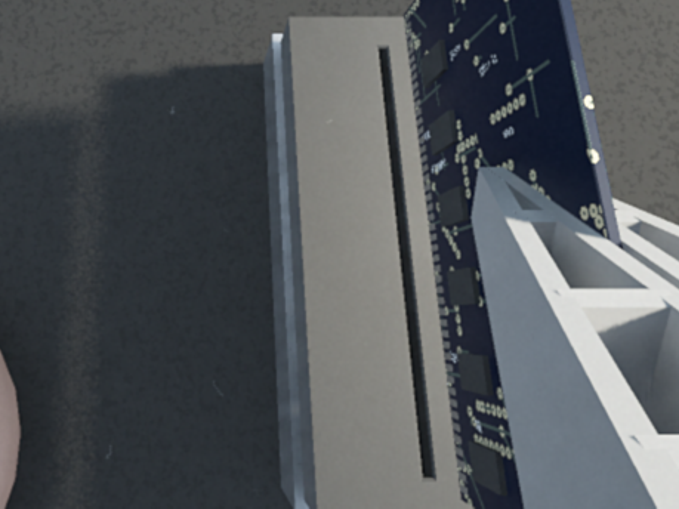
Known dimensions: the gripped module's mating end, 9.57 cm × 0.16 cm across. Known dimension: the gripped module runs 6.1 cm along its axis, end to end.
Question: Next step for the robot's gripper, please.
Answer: It's lined up and straight, so slide it straight in.

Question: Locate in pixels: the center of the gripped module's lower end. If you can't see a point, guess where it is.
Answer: (432, 229)

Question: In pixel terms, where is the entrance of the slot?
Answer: (403, 240)

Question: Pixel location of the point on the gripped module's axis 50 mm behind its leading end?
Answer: (555, 185)

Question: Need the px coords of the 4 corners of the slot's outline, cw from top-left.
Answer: (379, 53), (387, 53), (432, 468), (422, 468)

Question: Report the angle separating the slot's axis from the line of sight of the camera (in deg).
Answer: 18.1°

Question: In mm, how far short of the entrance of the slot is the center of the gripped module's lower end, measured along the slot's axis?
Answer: 20 mm

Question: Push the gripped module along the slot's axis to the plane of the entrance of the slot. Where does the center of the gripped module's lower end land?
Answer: (403, 239)

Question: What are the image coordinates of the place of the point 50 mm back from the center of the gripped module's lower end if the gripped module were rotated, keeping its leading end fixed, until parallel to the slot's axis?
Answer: (556, 185)
